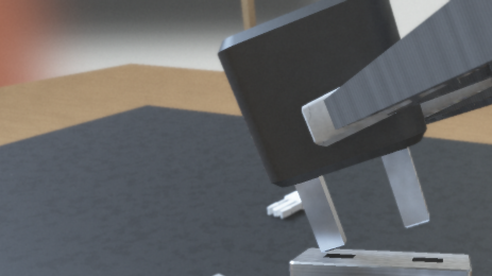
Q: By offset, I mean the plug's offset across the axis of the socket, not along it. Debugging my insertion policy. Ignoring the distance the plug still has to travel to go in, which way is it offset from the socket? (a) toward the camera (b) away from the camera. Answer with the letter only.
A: b
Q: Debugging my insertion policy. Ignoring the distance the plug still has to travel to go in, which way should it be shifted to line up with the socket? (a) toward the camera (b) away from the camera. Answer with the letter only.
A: a
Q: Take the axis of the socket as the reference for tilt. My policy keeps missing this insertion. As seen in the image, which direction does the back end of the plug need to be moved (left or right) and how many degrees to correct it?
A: Right, 19.7 degrees
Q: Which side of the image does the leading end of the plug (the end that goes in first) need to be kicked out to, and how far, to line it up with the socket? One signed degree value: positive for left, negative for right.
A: 19.7°
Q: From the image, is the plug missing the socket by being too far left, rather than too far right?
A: Yes
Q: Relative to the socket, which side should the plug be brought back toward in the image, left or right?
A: Right
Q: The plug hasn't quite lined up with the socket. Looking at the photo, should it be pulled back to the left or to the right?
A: It should be pulled back to the right.
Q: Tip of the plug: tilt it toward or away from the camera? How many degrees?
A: Toward, 7.0°
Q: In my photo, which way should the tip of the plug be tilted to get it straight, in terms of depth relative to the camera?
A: Toward the camera
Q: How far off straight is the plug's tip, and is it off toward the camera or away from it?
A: 7.0°, away from the camera
